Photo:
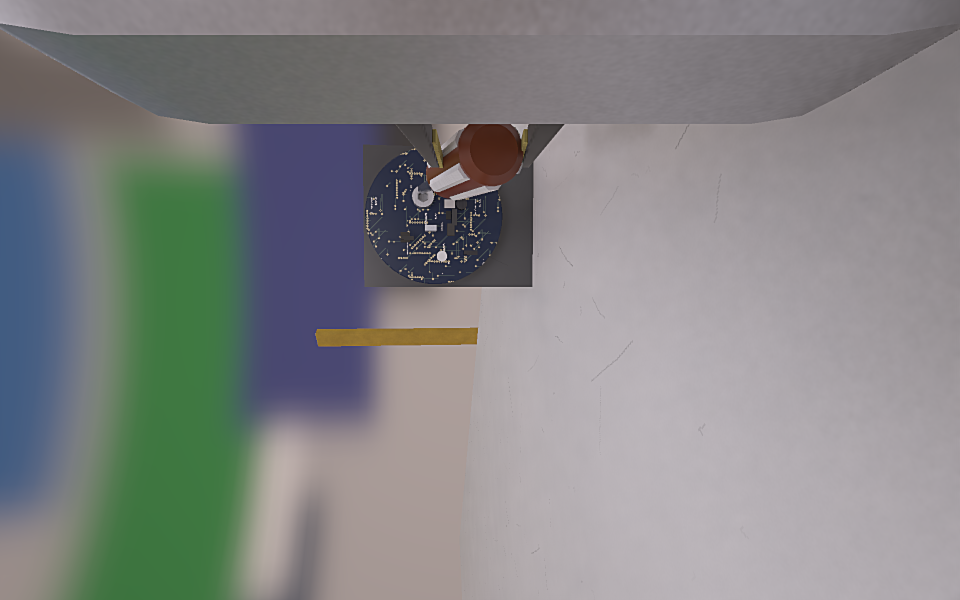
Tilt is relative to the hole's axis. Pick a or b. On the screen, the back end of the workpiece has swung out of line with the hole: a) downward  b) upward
a
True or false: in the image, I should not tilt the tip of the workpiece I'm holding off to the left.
True
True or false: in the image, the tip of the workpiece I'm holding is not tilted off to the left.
False
